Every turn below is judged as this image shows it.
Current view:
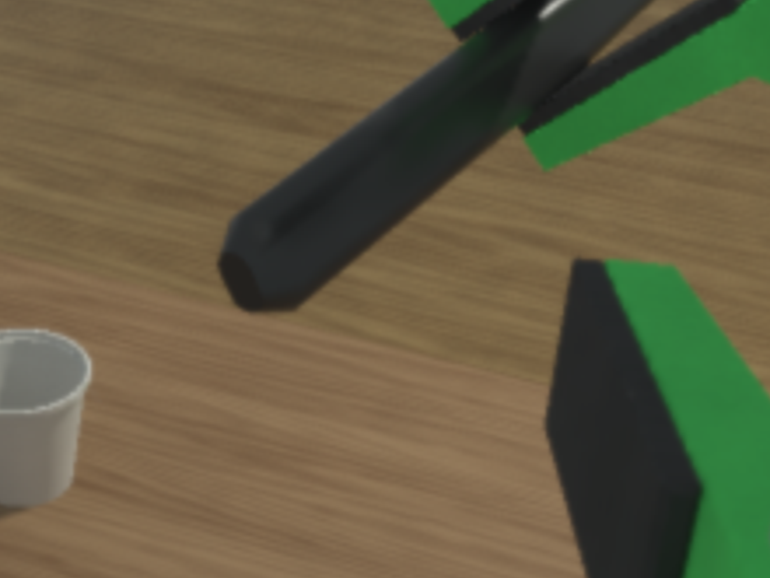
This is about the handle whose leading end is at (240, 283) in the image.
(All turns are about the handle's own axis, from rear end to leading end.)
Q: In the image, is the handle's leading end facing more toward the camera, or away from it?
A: toward
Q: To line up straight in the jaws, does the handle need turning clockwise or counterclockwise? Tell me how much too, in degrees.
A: counterclockwise, 17 deg
